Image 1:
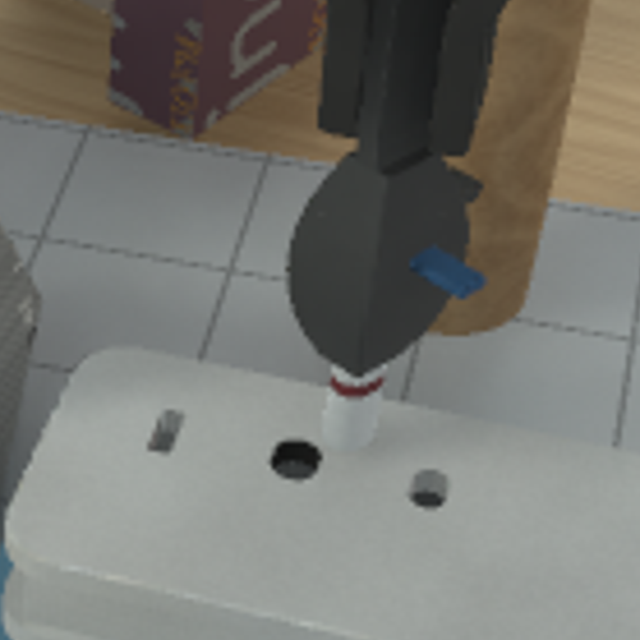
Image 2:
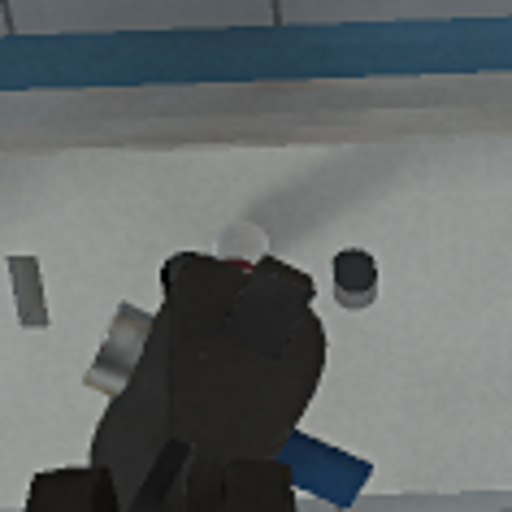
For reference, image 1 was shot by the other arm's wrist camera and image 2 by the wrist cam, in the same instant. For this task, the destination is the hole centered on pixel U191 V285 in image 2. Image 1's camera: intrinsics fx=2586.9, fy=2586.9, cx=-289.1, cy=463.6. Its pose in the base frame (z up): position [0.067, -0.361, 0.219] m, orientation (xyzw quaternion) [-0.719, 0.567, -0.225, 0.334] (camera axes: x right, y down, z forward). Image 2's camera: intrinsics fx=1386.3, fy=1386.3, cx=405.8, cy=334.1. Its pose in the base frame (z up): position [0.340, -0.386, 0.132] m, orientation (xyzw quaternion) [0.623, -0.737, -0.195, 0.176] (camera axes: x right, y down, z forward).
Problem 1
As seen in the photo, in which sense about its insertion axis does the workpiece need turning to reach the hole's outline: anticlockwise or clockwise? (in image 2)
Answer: anticlockwise
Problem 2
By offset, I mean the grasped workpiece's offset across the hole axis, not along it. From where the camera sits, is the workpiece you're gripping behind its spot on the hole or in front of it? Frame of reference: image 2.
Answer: In front
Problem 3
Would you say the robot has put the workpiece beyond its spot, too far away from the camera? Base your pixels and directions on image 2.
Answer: No
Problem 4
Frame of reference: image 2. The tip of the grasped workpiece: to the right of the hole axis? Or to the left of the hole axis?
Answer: Right
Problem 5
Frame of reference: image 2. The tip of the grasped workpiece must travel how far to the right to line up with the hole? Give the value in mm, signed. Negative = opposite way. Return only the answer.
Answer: -3.4
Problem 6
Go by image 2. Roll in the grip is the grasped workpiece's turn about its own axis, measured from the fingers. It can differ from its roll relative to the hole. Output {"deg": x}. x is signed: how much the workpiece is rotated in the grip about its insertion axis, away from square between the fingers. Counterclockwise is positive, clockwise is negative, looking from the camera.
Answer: {"deg": -31.2}
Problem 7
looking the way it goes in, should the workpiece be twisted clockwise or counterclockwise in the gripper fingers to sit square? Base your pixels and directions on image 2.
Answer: counterclockwise
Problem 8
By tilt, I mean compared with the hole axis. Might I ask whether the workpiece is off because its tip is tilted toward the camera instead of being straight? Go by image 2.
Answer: No
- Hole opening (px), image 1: (295, 459)
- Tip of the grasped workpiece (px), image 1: (348, 436)
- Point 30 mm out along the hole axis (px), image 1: (324, 245)
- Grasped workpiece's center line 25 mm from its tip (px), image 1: (377, 253)
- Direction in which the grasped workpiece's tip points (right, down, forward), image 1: [0.04, 0.76, 0.65]
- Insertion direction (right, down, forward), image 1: [0.05, 0.73, 0.68]
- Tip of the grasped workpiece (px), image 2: (239, 251)
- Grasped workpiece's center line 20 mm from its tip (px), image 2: (215, 363)
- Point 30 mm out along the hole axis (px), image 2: (141, 486)
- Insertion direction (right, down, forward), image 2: [-0.02, -0.51, 0.86]
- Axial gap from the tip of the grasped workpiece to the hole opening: 1.4 mm
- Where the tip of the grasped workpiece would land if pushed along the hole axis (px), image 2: (240, 244)
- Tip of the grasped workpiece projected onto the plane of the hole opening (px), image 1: (346, 446)
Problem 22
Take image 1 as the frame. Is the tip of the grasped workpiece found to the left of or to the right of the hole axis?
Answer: Right
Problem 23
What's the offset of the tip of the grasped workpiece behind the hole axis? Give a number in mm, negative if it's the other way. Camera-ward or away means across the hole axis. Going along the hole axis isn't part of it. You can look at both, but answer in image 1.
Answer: 3.3
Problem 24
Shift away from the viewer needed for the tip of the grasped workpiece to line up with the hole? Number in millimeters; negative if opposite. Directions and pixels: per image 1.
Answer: -3.3
